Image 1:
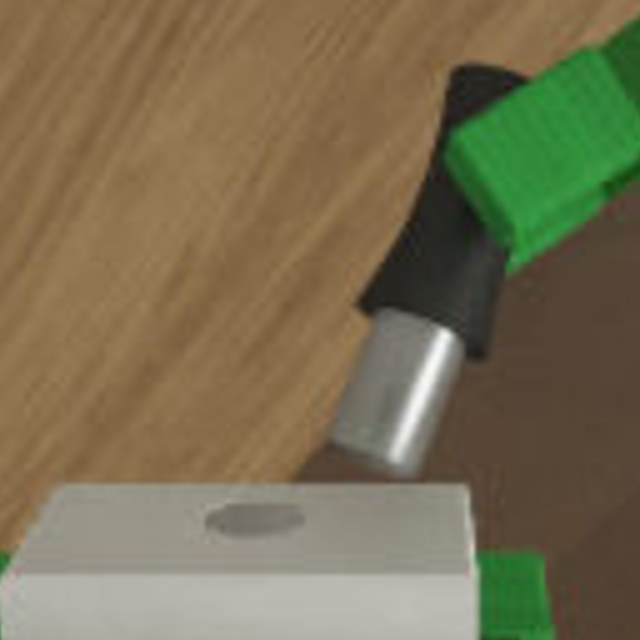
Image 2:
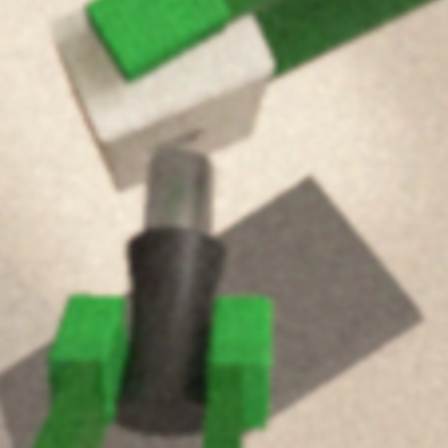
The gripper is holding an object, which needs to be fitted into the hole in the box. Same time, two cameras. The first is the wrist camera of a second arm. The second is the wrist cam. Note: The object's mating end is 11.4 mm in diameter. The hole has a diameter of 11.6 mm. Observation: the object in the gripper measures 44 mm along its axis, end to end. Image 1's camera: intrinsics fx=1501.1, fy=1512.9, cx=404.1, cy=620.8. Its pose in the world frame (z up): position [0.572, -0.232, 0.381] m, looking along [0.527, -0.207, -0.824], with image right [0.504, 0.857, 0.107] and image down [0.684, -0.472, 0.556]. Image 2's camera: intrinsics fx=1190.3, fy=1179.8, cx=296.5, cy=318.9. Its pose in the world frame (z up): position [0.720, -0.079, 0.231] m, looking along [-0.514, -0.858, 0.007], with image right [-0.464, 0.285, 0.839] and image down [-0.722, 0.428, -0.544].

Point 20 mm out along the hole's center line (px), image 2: [220, 248]
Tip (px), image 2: [181, 166]

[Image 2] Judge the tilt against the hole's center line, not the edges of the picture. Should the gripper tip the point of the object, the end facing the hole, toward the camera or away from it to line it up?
Toward the camera

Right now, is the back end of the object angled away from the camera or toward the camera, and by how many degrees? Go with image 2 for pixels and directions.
Toward the camera, 27 degrees
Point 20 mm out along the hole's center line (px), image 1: [247, 343]
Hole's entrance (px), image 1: [254, 516]
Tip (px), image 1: [368, 460]
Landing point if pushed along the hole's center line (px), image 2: [166, 132]

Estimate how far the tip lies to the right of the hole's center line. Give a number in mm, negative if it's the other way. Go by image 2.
-0.1
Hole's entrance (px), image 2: [173, 145]
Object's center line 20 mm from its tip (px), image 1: [434, 298]

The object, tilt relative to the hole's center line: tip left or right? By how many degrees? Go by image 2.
24° right
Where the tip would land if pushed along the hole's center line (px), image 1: [368, 512]

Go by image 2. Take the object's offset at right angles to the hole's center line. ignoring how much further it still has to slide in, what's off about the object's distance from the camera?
it's too close

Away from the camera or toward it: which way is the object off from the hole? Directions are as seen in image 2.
toward
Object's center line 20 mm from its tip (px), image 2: [174, 274]
